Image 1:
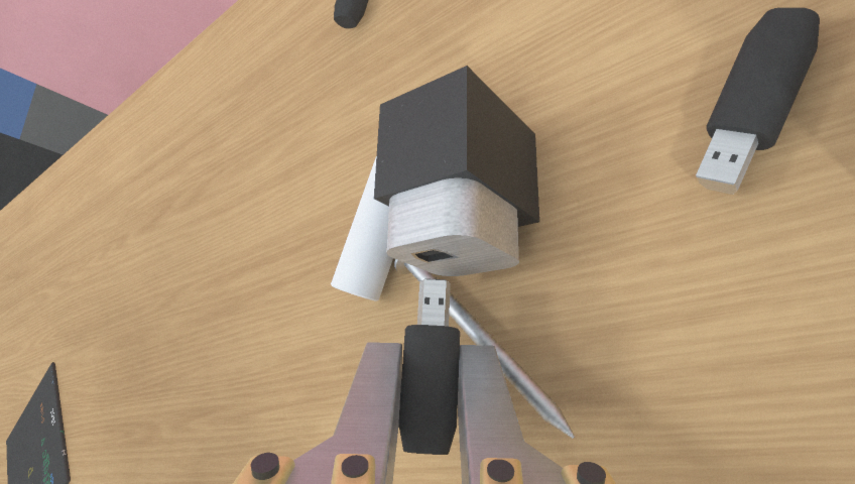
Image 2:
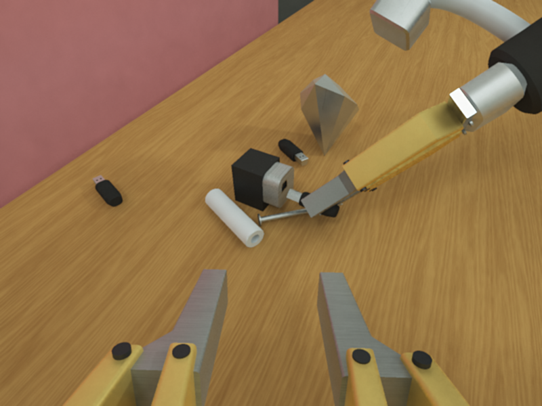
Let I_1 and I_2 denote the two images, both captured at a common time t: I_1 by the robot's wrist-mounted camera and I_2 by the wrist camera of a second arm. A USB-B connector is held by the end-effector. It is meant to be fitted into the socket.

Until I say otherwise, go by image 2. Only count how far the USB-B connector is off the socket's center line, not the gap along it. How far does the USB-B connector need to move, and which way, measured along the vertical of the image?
4.2 mm toward the top
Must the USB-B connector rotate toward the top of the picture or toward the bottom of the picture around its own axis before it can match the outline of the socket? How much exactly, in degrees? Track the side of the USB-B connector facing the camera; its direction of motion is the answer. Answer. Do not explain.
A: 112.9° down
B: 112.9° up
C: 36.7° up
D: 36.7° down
D
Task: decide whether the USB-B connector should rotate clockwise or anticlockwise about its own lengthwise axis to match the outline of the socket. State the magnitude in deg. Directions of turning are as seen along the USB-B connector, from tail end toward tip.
Anticlockwise, 36.7°
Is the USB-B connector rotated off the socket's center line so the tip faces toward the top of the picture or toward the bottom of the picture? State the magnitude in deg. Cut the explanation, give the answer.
Up, 1.5°
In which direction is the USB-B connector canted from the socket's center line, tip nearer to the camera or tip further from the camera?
Further
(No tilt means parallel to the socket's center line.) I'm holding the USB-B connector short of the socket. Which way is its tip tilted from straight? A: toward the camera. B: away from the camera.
B
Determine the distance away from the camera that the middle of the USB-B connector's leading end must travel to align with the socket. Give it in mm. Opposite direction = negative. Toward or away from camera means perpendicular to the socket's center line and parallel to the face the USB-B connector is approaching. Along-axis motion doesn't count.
-1.3
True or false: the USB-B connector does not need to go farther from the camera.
True
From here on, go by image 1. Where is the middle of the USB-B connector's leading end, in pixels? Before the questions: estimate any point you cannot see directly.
(435, 282)
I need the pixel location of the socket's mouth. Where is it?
(432, 255)
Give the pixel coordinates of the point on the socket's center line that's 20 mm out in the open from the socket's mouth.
(430, 333)
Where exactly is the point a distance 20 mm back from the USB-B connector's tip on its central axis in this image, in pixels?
(430, 360)
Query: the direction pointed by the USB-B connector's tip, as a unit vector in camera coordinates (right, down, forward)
[0.06, -0.95, 0.31]
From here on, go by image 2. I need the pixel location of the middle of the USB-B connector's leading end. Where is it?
(289, 193)
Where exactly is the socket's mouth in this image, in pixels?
(284, 185)
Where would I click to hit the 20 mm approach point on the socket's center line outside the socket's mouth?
(306, 193)
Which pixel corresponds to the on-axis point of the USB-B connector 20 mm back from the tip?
(311, 201)
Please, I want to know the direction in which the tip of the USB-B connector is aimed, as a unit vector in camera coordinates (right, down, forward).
[-0.84, -0.36, 0.40]
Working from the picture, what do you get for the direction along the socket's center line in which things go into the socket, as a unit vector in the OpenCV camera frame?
[-0.86, -0.34, 0.37]
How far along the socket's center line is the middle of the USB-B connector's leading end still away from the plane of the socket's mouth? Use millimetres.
5.9 mm
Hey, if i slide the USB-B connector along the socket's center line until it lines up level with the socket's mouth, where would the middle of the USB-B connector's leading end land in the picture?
(283, 190)
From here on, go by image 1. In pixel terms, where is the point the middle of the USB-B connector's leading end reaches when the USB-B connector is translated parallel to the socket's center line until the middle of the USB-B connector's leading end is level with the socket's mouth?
(435, 260)
